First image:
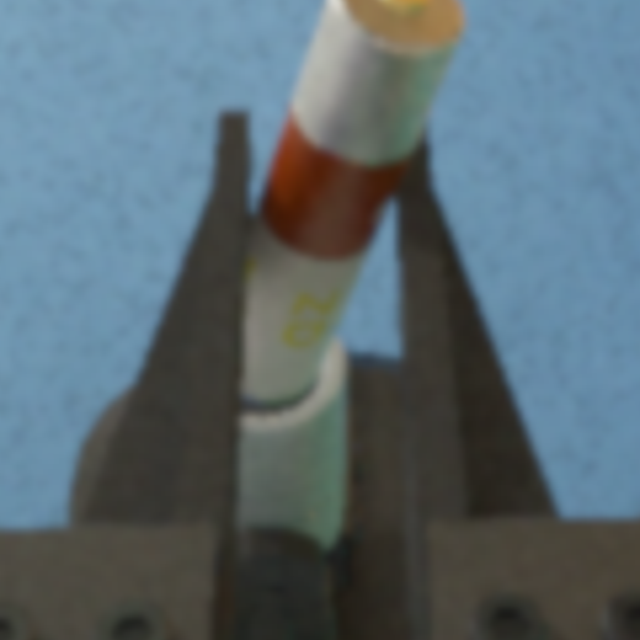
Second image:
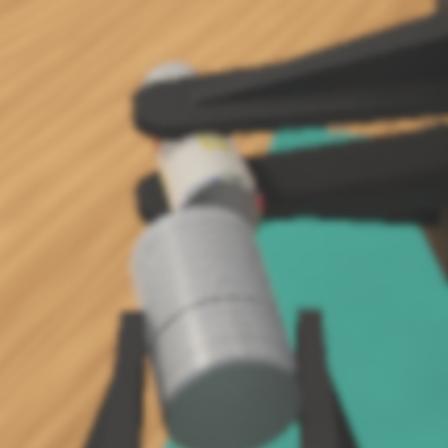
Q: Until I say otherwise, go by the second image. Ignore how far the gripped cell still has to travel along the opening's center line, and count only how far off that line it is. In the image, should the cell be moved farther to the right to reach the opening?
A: No

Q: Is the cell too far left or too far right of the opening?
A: right

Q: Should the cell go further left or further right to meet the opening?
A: left

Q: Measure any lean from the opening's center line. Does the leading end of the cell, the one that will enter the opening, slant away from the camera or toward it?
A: toward

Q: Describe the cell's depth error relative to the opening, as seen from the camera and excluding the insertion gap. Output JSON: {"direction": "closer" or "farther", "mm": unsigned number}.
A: {"direction": "farther", "mm": 1}

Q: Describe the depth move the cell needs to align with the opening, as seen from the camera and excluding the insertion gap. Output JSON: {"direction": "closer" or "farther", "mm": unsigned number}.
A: {"direction": "closer", "mm": 1}

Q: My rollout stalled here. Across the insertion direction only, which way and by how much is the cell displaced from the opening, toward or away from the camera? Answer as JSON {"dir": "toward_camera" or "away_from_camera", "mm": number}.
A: {"dir": "away_from_camera", "mm": 1}
